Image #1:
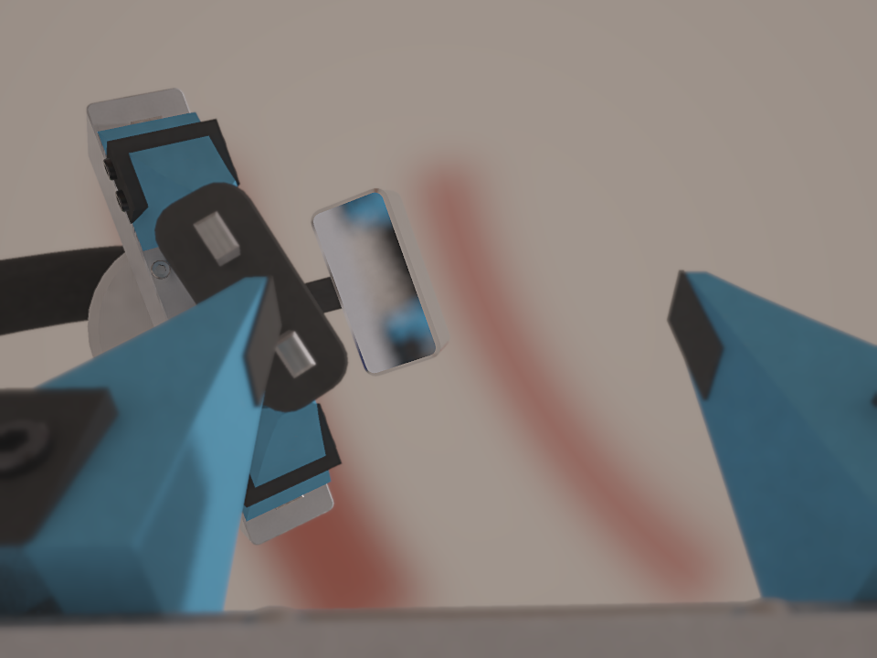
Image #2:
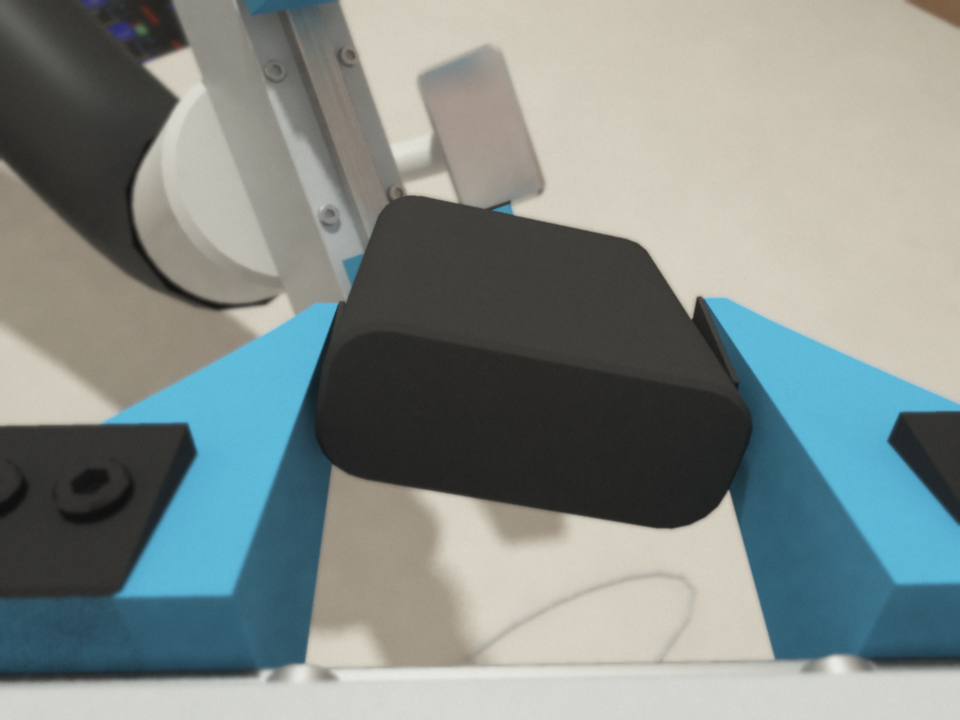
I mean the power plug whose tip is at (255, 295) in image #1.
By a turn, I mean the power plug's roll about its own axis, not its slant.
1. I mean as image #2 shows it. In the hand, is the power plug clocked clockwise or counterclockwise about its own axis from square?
clockwise
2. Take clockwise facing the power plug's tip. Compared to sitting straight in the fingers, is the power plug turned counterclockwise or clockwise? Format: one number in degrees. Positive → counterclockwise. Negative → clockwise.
+12.8
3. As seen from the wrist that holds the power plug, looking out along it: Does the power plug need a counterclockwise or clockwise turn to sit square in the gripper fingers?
counterclockwise
